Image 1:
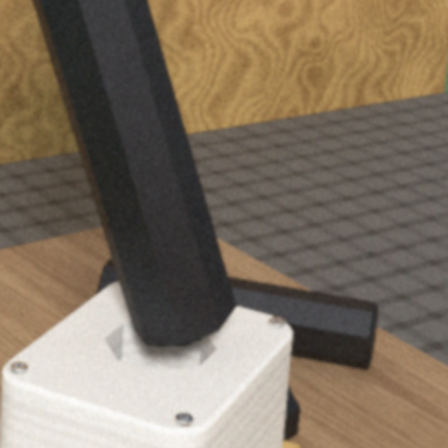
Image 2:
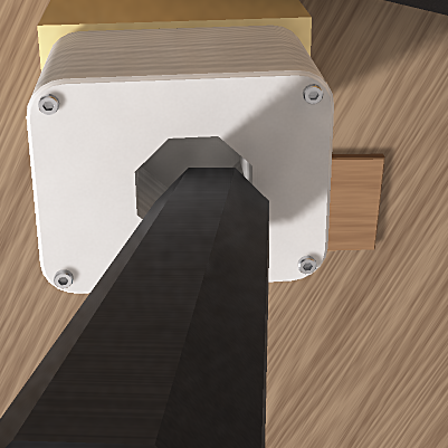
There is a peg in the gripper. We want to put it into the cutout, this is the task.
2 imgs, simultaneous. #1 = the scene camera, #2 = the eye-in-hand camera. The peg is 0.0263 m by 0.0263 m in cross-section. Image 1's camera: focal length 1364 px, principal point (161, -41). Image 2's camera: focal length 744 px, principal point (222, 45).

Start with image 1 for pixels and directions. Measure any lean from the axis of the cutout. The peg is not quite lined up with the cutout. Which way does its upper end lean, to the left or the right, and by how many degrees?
To the left, 19°
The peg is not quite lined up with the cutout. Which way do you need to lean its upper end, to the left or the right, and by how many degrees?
To the right, 19°
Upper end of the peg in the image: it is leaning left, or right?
left
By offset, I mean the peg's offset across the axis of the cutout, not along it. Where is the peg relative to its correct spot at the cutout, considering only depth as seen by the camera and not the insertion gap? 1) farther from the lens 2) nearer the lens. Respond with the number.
1
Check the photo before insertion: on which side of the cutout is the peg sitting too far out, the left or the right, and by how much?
The right, 6.4 mm
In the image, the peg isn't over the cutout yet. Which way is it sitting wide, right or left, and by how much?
Right, 6.4 mm
